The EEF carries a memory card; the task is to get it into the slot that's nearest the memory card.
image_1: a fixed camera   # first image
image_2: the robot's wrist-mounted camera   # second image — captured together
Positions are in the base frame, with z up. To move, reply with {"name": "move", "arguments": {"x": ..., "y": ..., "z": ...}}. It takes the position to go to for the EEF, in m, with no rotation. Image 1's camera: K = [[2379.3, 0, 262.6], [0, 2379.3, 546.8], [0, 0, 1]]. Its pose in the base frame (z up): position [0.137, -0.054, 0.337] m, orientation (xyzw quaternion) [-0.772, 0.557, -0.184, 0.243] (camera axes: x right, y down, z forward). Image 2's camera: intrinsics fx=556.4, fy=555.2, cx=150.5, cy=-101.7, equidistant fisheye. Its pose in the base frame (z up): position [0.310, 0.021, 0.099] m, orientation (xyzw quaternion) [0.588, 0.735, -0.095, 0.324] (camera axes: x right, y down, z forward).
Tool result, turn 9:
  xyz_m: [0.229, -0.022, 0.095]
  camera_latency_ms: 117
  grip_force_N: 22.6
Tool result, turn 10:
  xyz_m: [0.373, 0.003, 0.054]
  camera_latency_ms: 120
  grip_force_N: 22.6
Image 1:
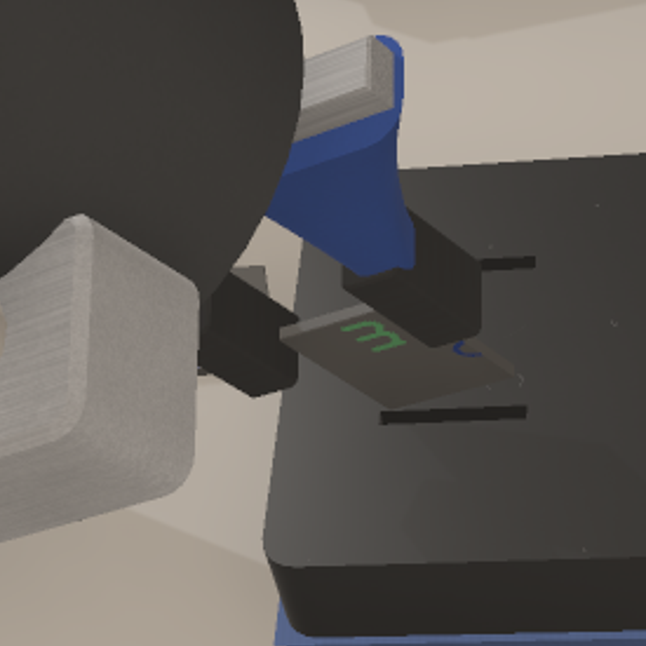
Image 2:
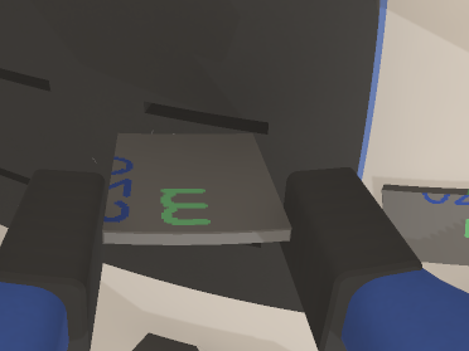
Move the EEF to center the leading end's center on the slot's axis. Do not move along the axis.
{"name": "move", "arguments": {"x": 0.373, "y": 0.004, "z": 0.054}}
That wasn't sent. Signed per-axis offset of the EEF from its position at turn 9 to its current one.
[0.144, 0.025, -0.041]
